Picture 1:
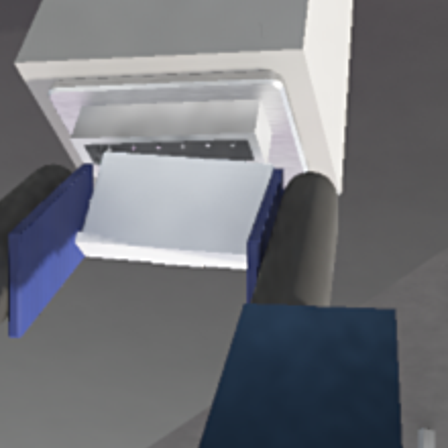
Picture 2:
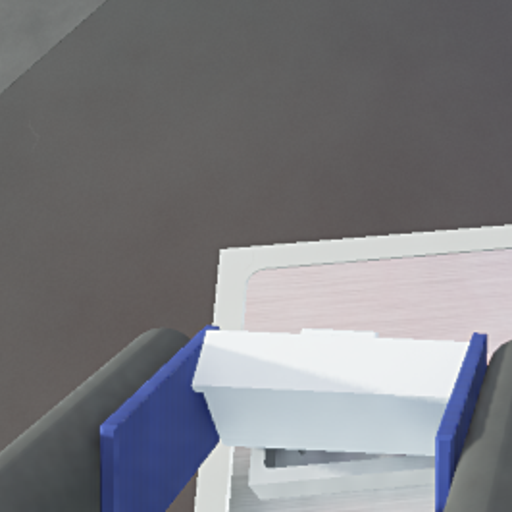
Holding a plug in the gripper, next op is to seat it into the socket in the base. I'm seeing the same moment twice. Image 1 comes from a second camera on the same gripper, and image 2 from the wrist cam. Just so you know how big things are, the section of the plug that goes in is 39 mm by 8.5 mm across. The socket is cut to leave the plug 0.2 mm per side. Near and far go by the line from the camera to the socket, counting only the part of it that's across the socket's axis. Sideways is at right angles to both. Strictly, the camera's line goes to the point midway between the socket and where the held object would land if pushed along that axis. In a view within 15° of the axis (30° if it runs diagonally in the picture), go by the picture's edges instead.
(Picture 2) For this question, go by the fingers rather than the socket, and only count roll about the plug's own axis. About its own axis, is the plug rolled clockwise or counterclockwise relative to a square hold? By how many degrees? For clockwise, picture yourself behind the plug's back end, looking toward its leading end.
0°
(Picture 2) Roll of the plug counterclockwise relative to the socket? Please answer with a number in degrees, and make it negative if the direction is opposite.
-7
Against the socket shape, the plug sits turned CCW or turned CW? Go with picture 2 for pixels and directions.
CW
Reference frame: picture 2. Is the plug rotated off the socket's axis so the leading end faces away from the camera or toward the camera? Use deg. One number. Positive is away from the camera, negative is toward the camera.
-7
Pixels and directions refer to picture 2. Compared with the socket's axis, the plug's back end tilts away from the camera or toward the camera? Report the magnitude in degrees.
7° away
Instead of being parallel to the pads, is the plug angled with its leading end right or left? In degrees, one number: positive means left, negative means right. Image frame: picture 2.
+3
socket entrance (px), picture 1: [169, 152]
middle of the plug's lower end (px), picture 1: [191, 164]
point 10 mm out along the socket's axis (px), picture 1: [159, 191]
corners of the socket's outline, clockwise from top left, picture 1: [82, 144], [247, 138], [255, 161], [94, 165]
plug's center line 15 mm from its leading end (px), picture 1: [177, 231]
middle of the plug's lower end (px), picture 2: [346, 426]
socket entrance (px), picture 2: [385, 430]
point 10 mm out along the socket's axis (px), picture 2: [377, 410]
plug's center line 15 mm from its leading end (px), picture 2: [336, 380]
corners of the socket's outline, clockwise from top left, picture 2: [267, 413], [503, 392], [505, 447], [263, 469]
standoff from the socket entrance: 3.3 mm
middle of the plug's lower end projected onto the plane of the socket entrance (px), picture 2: [349, 432]
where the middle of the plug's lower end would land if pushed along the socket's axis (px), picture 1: [193, 152]
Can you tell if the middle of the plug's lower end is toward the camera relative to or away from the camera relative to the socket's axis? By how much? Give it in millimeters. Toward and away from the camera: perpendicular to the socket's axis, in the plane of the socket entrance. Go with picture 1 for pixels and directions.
2.1 mm toward
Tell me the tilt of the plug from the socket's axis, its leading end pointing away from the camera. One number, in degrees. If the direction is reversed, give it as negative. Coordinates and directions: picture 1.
-10
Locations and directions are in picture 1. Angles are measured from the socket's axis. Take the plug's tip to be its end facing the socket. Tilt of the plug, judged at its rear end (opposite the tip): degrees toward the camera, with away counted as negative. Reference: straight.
-10°
